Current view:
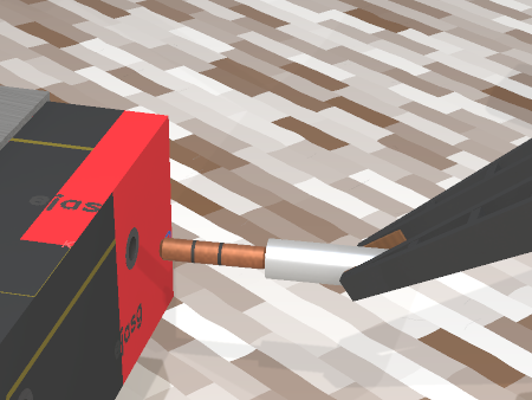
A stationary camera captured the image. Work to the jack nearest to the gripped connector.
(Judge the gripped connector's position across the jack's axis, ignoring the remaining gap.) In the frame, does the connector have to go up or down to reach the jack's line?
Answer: It has to go down in the frame.

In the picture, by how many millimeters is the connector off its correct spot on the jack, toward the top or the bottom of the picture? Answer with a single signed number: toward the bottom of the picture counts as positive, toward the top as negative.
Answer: -1 mm

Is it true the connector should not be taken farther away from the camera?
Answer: No

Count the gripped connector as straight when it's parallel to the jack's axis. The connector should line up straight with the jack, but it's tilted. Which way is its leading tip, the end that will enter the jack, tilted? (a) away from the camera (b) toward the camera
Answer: b

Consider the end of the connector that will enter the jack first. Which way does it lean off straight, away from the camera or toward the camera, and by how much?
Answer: Toward the camera, 3.6°

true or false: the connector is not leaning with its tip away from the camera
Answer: true

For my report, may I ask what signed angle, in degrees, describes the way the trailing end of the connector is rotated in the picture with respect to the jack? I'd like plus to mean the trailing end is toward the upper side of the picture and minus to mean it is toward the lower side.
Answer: +2.1°

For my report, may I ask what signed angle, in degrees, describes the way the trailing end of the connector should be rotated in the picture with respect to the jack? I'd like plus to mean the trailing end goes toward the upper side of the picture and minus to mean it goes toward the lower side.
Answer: -2.1°
